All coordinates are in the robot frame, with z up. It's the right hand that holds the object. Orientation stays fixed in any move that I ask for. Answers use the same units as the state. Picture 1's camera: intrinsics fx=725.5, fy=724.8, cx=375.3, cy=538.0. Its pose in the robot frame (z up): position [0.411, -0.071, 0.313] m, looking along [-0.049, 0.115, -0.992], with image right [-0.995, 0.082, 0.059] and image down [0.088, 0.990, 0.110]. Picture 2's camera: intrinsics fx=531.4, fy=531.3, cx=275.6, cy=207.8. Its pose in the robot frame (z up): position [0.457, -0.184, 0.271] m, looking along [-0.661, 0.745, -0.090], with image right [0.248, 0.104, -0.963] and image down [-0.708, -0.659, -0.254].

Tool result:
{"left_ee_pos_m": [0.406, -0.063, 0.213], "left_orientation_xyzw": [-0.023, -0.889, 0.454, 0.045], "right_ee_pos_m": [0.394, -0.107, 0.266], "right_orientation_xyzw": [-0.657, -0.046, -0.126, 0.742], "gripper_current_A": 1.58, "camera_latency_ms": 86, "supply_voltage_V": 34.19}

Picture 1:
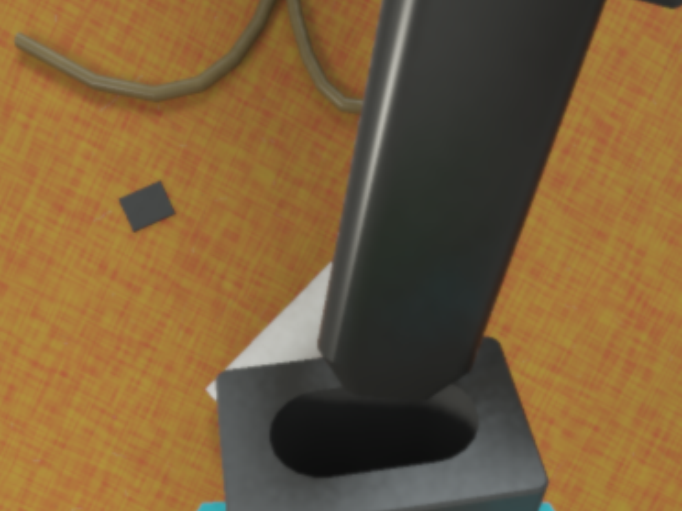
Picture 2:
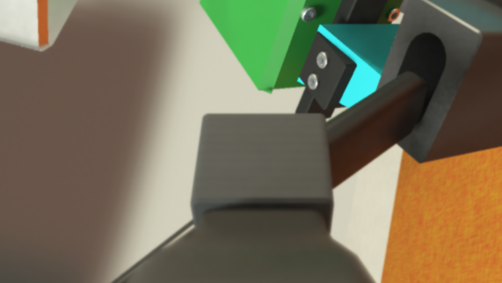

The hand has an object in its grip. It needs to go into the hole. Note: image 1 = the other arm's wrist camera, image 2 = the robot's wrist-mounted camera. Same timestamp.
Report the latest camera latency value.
86 ms
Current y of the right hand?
-0.107 m
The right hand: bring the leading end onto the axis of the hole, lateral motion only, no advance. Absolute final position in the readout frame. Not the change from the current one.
[0.396, -0.104, 0.268]
